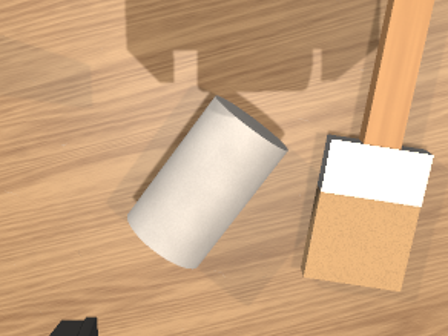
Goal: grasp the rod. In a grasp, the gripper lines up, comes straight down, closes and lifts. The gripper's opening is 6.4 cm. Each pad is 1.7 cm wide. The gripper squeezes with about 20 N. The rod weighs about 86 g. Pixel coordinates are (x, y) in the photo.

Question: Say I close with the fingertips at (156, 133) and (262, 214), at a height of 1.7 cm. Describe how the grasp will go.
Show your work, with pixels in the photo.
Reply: Way in: clear.
The fingers overlap it by 2.5 cm from their tips.
Width at the pads: 4.1 cm
Once gripped, the pads press on it head-on.
Weight: about 86 g
Center of mass: (206, 182), 0.3 cm horizontally from the middle of where it's gripped
The pads can hold that.
Answer: It's held firmly, and lifts cleanly.
